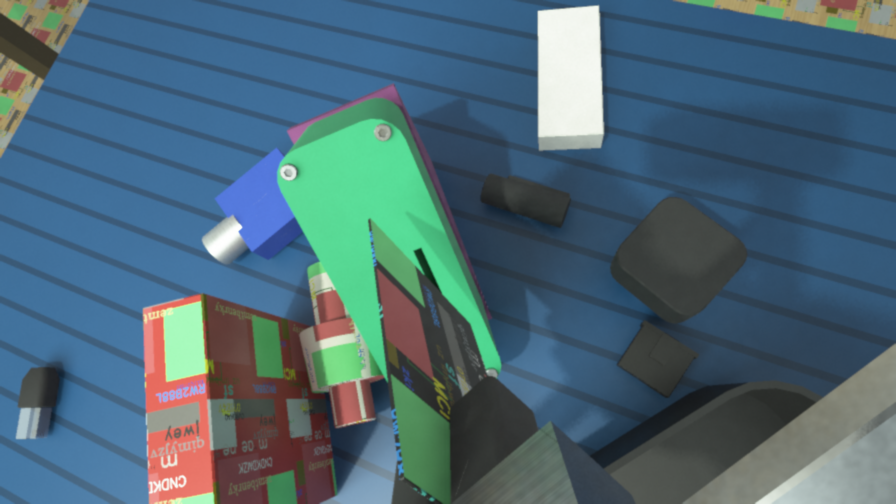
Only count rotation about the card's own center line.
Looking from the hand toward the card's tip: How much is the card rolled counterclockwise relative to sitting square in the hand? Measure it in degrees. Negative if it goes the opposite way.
-8
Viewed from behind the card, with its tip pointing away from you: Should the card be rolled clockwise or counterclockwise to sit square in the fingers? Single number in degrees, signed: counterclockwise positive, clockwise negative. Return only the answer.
8
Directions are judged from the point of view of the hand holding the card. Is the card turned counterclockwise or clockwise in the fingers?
Clockwise
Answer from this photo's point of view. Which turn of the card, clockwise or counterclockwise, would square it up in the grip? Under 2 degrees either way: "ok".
Counterclockwise
